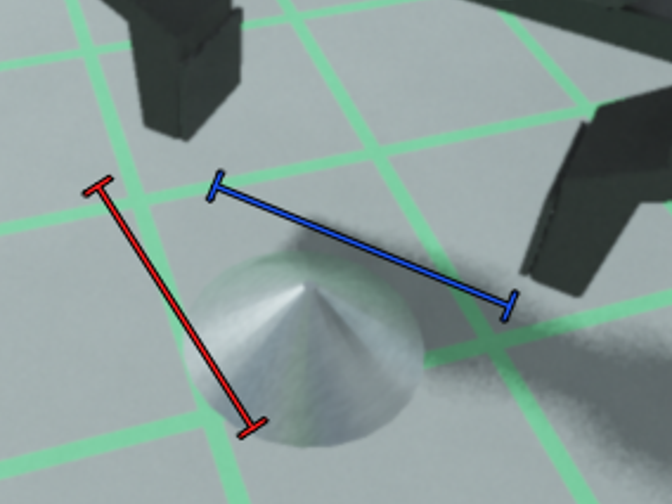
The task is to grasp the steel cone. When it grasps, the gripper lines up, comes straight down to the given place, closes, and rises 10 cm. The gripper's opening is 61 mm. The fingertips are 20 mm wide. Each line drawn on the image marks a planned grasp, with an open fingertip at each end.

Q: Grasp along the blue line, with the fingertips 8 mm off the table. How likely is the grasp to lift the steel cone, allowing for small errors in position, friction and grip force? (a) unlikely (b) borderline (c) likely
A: a
